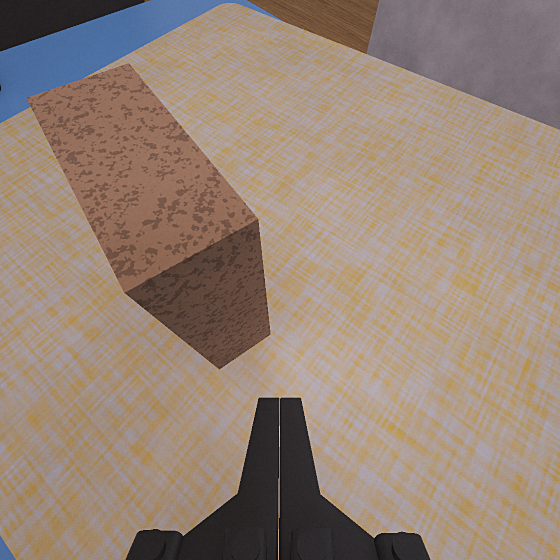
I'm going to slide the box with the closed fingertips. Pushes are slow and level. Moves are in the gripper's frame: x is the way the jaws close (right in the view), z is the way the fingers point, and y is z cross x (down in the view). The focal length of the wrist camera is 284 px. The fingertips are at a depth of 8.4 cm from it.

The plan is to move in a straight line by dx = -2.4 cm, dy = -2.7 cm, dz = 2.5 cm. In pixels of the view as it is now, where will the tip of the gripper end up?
(213, 300)

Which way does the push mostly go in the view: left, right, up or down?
up

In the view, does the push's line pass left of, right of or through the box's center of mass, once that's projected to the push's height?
Through it

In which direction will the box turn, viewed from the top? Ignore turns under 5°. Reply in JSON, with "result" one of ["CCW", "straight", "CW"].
{"result": "straight"}

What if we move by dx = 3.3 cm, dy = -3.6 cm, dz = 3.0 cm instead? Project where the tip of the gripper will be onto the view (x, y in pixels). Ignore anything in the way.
(370, 273)
